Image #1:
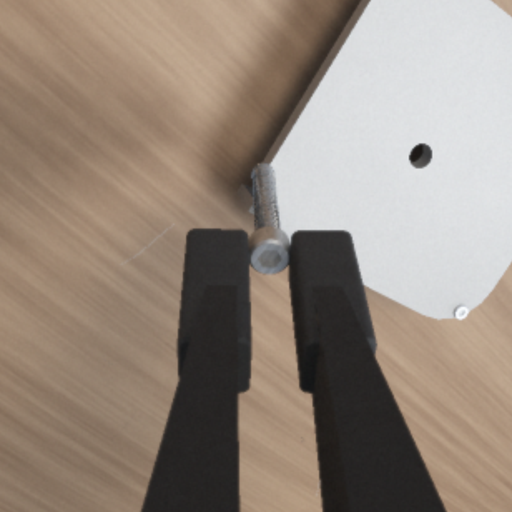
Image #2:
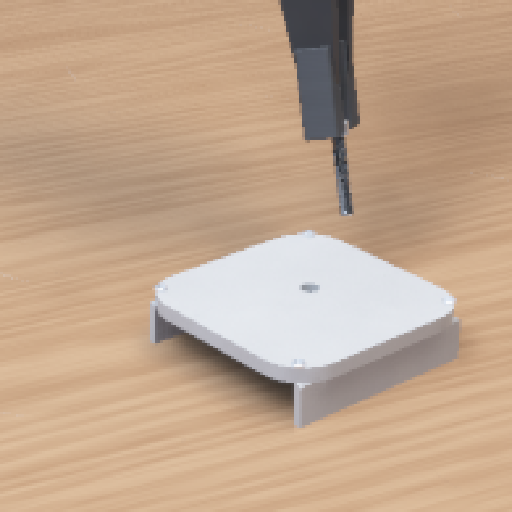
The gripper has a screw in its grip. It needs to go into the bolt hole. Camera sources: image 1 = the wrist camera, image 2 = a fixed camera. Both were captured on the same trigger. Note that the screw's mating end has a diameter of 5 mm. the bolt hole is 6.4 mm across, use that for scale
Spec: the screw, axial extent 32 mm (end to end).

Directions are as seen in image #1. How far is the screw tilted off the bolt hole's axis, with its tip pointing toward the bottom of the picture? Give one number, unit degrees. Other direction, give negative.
-11

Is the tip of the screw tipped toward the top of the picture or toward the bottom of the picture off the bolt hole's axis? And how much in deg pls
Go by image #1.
11 degrees up

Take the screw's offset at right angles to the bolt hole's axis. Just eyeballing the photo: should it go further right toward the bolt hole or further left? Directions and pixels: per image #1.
It should go further right.

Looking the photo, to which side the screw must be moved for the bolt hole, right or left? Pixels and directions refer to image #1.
Right

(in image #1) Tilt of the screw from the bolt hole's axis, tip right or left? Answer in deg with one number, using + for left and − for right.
-11

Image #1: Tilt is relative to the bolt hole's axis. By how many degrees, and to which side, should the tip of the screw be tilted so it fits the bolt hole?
11° to the left

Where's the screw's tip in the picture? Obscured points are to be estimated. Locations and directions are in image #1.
(263, 172)

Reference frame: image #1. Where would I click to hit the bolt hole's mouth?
(420, 156)

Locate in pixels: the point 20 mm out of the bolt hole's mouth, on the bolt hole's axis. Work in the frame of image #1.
(459, 182)

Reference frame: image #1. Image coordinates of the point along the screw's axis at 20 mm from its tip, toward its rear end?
(267, 223)

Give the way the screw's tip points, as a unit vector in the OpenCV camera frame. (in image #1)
[-0.01, -0.52, 0.86]

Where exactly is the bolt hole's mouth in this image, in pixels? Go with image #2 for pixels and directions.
(310, 287)

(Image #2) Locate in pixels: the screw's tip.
(346, 214)

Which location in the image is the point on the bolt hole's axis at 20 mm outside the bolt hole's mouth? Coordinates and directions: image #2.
(311, 230)

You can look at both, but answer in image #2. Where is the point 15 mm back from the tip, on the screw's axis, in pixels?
(342, 170)

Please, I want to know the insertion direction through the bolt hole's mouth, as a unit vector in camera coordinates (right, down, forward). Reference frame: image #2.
[-0.01, 0.91, 0.42]

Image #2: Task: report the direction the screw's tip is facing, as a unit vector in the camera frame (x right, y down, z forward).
[0.12, 0.98, 0.18]

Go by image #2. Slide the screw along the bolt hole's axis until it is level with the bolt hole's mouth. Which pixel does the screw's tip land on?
(346, 236)

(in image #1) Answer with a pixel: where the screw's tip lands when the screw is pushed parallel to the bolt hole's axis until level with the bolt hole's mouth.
(254, 161)
